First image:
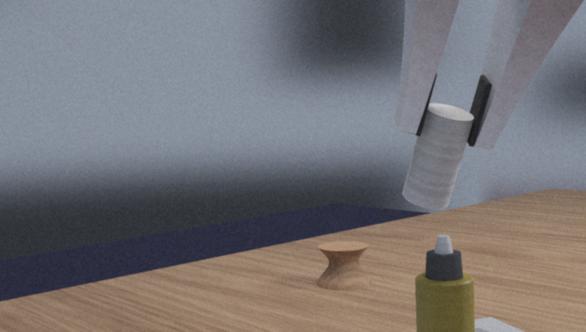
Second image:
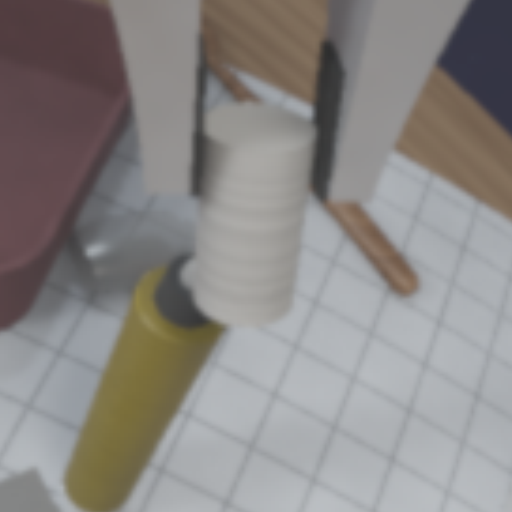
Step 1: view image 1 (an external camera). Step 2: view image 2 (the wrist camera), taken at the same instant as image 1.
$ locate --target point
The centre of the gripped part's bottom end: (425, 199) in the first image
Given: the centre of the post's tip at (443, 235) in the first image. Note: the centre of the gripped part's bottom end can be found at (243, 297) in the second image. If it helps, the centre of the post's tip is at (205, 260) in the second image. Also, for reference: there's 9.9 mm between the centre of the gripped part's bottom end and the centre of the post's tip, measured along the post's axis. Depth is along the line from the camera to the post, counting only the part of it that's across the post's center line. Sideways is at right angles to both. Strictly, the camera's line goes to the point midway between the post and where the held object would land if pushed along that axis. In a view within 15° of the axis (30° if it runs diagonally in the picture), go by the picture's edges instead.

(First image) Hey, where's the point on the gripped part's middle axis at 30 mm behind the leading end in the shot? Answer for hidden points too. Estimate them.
(448, 114)
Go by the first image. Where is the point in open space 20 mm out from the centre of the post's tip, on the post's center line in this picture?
(441, 172)
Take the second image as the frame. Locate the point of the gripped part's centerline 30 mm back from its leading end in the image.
(258, 131)
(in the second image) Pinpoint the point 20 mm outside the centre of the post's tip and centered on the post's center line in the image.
(242, 187)
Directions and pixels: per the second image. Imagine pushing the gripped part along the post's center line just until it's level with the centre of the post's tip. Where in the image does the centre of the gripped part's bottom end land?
(224, 330)
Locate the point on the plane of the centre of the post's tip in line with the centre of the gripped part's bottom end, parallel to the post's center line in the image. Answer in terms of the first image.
(425, 228)
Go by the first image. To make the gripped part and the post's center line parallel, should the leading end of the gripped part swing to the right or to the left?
right
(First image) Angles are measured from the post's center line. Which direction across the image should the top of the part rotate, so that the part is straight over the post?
Left
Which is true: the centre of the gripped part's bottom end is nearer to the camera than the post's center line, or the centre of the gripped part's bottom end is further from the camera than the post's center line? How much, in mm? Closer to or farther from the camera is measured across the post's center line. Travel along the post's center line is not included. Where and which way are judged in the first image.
further, 13.4 mm
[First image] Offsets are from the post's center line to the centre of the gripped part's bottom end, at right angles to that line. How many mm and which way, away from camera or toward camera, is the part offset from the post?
13.4 mm away from the camera.
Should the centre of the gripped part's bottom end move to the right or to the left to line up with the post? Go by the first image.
right
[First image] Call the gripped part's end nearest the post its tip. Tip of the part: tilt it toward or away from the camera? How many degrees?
Toward, 15°
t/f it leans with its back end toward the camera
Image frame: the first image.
true
